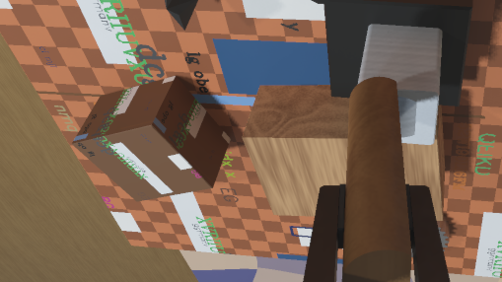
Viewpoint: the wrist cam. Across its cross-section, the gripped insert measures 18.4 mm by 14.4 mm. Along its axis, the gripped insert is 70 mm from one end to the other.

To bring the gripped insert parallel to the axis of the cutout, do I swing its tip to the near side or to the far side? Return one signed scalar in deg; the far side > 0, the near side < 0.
-15

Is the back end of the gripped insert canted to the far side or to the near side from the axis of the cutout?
Near side

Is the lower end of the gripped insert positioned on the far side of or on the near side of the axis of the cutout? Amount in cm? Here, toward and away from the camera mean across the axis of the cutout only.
1.51 cm to the near side

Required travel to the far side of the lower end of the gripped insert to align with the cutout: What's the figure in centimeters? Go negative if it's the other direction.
1.51

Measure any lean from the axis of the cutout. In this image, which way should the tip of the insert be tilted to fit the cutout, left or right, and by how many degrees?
Right, 6 degrees

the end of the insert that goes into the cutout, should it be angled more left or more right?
right

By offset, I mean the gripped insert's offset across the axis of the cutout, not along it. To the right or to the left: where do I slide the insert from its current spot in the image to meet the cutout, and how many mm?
To the right, 6.3 mm

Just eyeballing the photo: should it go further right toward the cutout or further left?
It should go further right.
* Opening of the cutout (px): (396, 117)
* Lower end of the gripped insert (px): (378, 102)
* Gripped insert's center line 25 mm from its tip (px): (380, 151)
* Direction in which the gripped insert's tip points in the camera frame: [0.00, -0.51, 0.86]
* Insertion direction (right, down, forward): [0.12, -0.70, 0.70]
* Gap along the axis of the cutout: 0.82 cm
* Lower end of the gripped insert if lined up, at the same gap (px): (394, 136)
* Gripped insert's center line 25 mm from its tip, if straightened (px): (369, 166)
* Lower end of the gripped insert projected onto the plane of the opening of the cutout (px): (381, 83)
